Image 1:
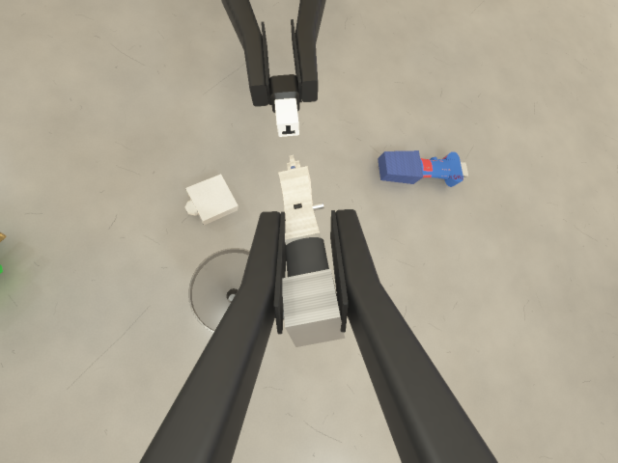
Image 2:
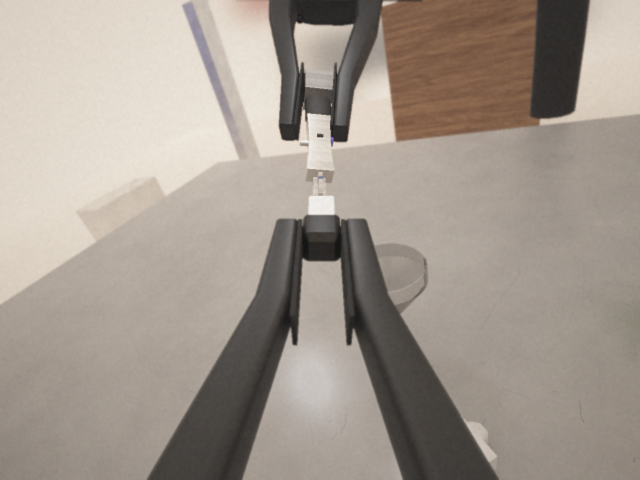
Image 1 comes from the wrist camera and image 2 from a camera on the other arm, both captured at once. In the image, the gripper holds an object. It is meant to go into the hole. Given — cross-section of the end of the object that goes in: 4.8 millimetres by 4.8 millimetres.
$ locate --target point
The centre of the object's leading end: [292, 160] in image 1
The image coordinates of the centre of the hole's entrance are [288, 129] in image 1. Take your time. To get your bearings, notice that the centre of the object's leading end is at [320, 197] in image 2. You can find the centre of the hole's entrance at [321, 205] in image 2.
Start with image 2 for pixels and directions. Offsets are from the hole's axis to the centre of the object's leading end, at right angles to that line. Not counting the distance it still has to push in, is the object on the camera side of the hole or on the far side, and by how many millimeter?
On the far side, 4 mm.
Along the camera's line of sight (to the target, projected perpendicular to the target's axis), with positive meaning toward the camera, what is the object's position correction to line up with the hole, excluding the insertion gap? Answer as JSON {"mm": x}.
{"mm": 4}
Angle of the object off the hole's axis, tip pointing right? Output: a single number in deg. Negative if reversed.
1.1
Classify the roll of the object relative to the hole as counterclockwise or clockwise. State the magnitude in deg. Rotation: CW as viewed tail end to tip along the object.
7.4° counterclockwise
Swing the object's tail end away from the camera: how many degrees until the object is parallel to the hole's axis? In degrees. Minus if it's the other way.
20.0
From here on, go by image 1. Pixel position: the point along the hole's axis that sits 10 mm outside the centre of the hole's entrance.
[290, 151]
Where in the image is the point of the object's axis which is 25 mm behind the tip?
[298, 205]
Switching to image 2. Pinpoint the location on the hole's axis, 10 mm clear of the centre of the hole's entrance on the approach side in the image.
[321, 190]
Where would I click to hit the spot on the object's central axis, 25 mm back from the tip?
[319, 149]
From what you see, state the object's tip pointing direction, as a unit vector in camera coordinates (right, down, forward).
[0.02, 0.86, -0.51]
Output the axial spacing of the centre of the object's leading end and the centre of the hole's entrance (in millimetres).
11
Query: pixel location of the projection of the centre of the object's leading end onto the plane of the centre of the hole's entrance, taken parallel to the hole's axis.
[320, 214]
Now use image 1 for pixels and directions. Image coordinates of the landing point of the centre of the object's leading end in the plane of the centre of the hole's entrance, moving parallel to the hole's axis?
[290, 135]
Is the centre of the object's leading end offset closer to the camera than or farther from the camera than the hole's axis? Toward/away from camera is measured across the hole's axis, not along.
Farther
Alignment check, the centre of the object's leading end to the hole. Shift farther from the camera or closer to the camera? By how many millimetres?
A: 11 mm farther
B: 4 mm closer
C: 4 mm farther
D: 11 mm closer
B
